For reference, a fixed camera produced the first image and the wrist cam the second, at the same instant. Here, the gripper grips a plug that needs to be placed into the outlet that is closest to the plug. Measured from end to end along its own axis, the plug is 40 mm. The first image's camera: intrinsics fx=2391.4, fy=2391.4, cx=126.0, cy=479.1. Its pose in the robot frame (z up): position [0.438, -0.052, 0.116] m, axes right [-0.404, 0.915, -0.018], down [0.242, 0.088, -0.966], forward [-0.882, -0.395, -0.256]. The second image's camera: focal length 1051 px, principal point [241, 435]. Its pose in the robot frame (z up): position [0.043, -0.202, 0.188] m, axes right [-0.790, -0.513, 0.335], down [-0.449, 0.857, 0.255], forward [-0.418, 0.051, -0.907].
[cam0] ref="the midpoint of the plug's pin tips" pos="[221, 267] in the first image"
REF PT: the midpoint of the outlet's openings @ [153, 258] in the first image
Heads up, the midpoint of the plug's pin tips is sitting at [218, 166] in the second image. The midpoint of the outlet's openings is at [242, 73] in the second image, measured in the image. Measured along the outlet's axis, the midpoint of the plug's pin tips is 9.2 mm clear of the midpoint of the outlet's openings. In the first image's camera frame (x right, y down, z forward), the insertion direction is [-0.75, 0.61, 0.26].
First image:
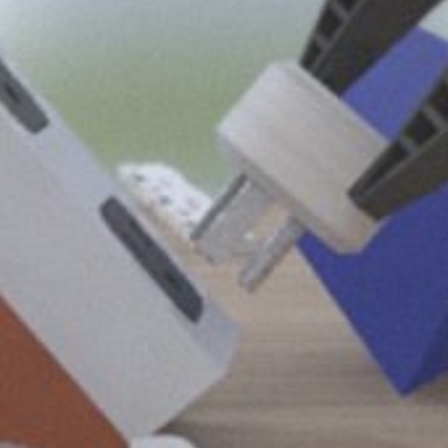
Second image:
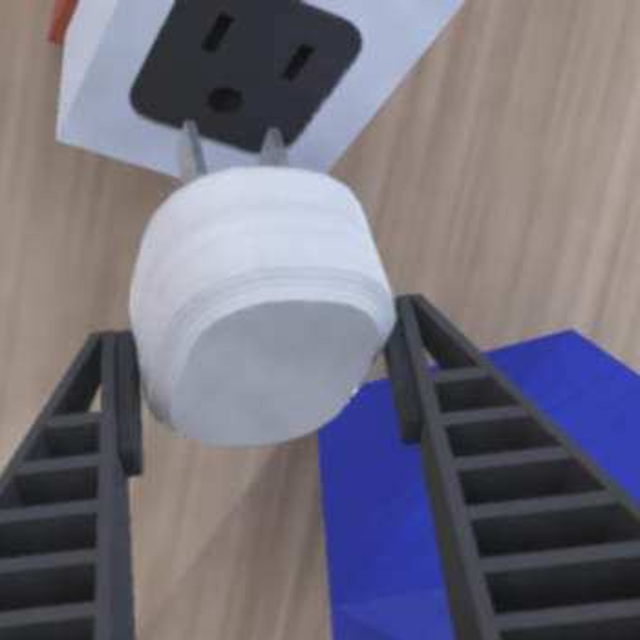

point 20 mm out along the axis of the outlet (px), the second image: [243, 180]
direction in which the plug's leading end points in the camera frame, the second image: [-0.19, -0.83, 0.53]
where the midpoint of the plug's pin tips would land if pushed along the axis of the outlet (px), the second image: [218, 120]
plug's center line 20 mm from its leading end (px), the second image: [243, 265]
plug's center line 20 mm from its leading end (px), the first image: [286, 190]
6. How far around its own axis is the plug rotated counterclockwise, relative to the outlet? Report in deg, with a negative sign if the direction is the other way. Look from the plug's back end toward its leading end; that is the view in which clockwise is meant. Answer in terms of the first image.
10
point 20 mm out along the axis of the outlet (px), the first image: [229, 194]
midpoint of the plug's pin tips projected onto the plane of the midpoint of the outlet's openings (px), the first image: [186, 296]
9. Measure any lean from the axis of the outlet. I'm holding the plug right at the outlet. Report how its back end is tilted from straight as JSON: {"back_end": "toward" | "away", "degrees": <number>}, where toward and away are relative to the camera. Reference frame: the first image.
{"back_end": "away", "degrees": 6}
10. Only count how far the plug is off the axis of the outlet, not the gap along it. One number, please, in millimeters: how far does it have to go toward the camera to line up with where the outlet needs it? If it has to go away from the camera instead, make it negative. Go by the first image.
+1.4 mm
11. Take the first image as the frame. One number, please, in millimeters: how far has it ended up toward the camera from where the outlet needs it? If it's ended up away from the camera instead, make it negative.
-1.4 mm
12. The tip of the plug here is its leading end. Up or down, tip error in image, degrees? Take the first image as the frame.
Down 10°
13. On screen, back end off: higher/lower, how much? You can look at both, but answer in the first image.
Higher, 10°
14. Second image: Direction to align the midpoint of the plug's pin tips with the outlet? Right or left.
right
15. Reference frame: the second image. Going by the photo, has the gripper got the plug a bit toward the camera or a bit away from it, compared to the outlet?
A bit away from the camera, 9.5 mm.
